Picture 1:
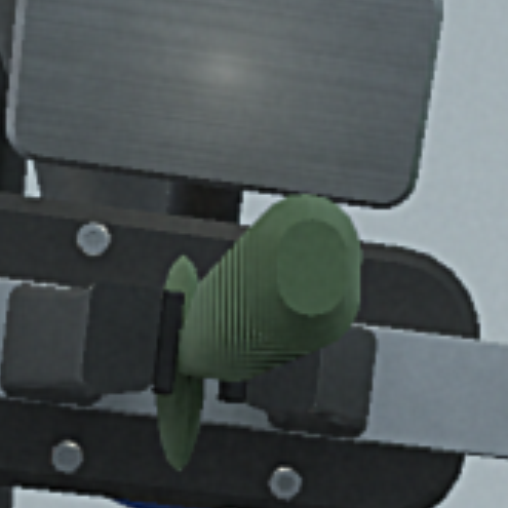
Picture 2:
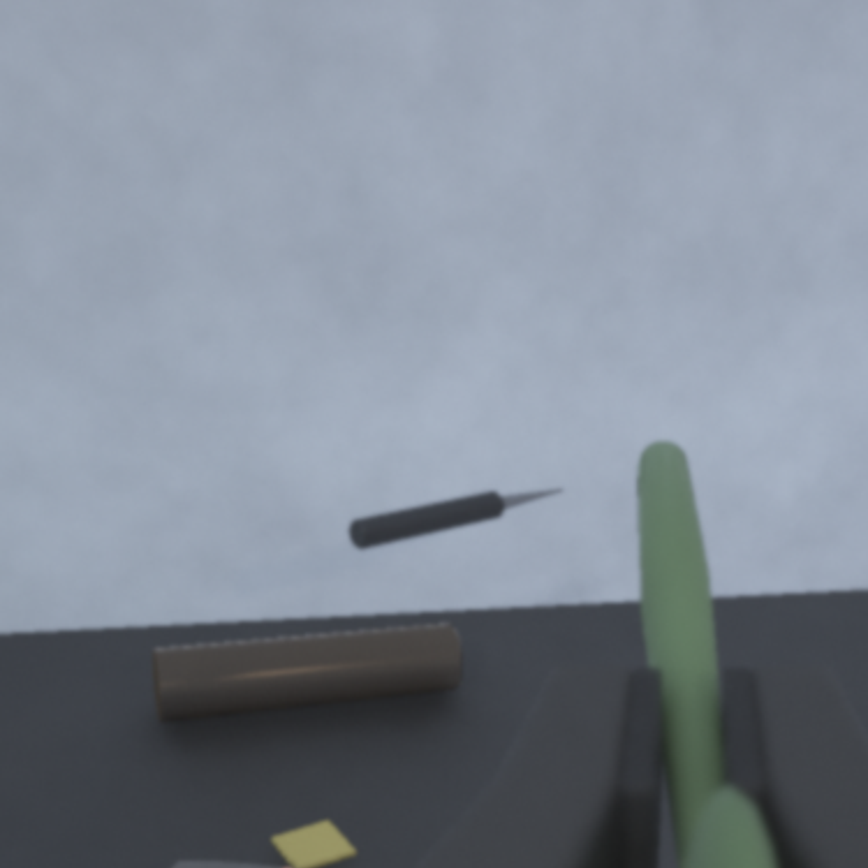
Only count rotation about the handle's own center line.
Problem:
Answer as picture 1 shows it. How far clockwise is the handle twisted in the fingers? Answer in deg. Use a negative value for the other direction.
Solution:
-6
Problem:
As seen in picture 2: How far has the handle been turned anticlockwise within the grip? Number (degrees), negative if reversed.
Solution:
-6
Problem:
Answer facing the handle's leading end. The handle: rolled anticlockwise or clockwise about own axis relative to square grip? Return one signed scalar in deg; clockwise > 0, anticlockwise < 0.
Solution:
-6
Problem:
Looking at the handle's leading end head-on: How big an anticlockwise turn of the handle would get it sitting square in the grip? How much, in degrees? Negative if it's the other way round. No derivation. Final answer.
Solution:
-6
